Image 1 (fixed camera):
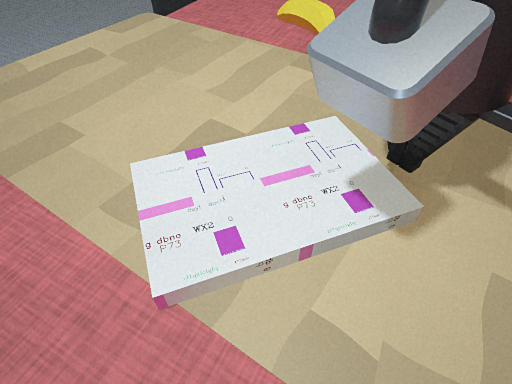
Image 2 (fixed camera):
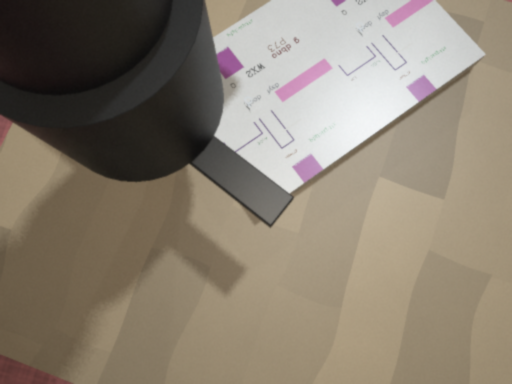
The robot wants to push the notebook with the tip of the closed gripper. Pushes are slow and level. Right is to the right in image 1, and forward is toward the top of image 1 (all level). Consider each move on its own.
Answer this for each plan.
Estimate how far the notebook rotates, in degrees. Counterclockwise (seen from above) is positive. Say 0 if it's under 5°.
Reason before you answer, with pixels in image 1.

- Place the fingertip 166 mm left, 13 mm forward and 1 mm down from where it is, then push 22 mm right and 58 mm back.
Center of mass: (267, 191)
Path: (134, 151) to (148, 223)
Looking along the push, its line passes 65 mm right of the center of mass.
Pushing on the right turns it counterclockwise.
Answer: 27

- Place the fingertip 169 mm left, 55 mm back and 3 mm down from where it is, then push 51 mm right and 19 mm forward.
Center of mass: (267, 191)
Path: (95, 241) to (201, 211)
The line of the push goes through the center of mass.
That leaves almost no lever to turn it.
Answer: 0

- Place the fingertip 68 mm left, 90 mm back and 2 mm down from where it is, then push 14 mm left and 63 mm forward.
Center of mass: (267, 191)
Path: (305, 309) to (269, 197)
The line of the push goes through the center of mass.
That leaves almost no lever to turn it.
Answer: 0

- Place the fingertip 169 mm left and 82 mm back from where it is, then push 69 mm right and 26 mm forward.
Center of mass: (267, 191)
Path: (71, 287) to (234, 237)
Looking along the push, its line passes 25 mm right of the center of mass.
Pushing on the right turns it counterclockwise.
Answer: 16

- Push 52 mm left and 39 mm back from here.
Center of mass: (267, 191)
Path: (402, 162) to (326, 211)
Looking along the push, its line passes 31 mm left of the center of mass.
Pushing on the left turns it clockwise.
Answer: -14
